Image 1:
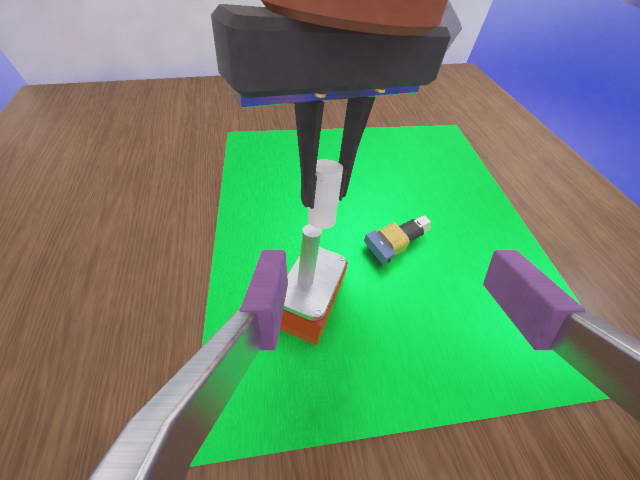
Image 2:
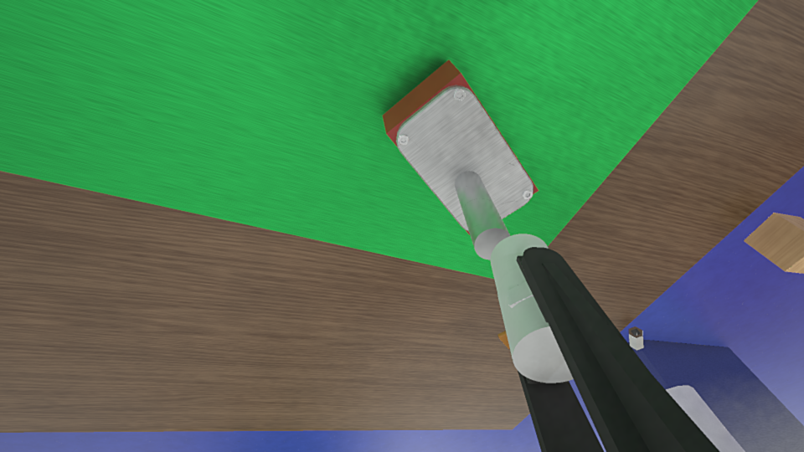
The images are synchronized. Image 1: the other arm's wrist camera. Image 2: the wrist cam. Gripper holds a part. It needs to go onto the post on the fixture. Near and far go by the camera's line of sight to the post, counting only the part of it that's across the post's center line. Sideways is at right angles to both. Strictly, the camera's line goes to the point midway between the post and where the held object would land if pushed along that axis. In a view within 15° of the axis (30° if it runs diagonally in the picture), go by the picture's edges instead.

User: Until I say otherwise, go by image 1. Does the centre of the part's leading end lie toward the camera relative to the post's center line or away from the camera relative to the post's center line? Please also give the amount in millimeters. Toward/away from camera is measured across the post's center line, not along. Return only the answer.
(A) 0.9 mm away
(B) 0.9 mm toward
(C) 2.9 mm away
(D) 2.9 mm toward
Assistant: D

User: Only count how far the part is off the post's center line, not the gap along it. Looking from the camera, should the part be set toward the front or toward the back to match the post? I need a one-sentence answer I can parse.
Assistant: It should be set toward the back.

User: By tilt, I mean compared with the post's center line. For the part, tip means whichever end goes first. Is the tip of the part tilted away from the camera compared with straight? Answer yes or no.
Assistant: no

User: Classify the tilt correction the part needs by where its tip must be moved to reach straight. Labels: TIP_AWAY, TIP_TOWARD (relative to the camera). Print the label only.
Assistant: TIP_AWAY

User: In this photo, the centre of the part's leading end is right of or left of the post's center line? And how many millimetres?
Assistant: right, 5.6 mm

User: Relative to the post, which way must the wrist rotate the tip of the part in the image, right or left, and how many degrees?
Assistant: Left, 3 degrees
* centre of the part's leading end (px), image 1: x=321, y=220
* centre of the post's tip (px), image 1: x=312, y=230
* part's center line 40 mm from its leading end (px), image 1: x=326, y=167
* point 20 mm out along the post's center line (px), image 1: x=315, y=209
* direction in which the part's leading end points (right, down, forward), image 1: [-0.09, 0.78, 0.62]
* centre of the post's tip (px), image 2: x=493, y=244
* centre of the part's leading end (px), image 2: x=519, y=257
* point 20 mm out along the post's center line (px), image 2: x=506, y=277
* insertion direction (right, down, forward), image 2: [0.01, -0.49, 0.87]
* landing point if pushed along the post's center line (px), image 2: x=509, y=237
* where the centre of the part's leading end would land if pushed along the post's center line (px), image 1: x=319, y=234

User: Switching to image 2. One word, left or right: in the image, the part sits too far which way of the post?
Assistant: right
